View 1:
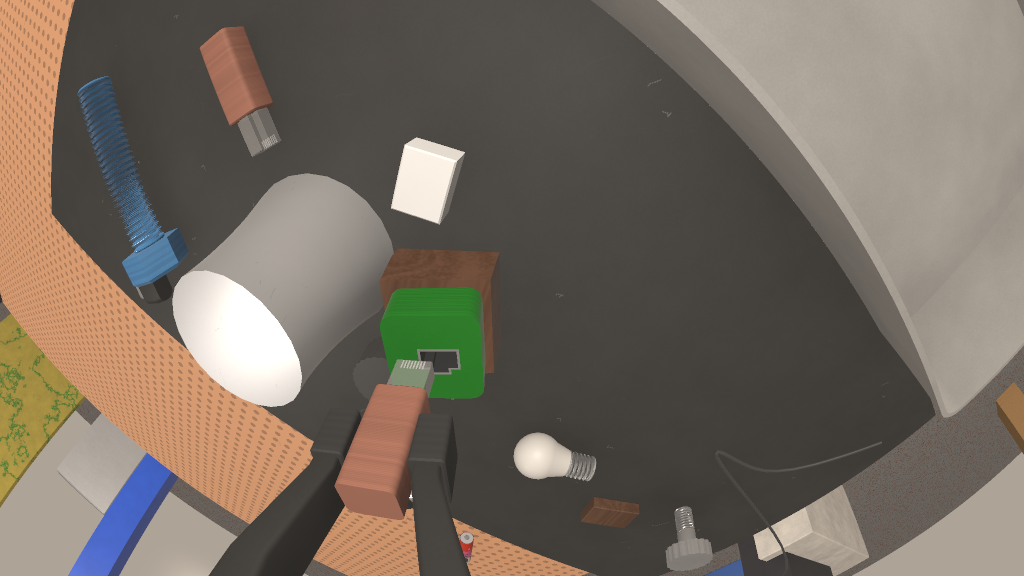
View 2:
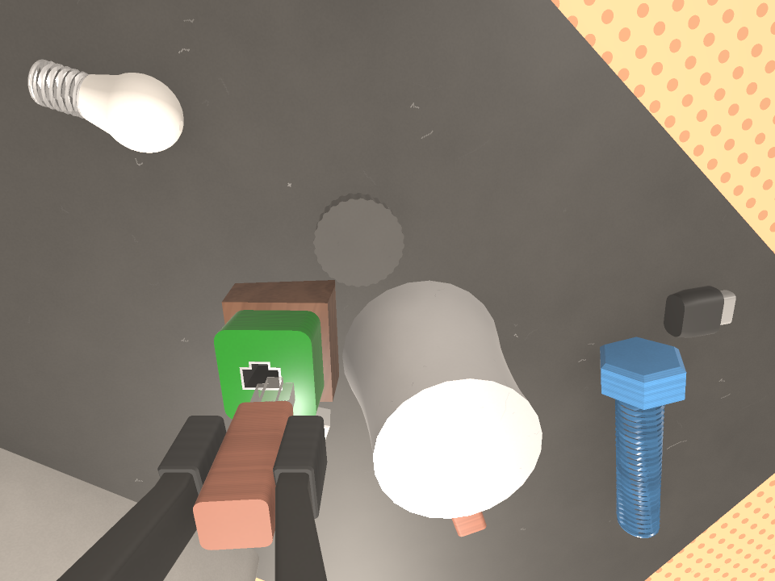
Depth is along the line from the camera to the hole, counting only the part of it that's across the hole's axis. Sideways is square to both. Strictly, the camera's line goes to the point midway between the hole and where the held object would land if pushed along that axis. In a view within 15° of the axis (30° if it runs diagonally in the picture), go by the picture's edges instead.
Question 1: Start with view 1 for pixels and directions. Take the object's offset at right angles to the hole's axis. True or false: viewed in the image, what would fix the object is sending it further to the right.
True
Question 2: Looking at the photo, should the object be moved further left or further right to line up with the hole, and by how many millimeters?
Further right, 6.7 mm
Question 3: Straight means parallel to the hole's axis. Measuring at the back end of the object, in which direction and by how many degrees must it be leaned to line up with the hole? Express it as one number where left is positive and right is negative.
-5°
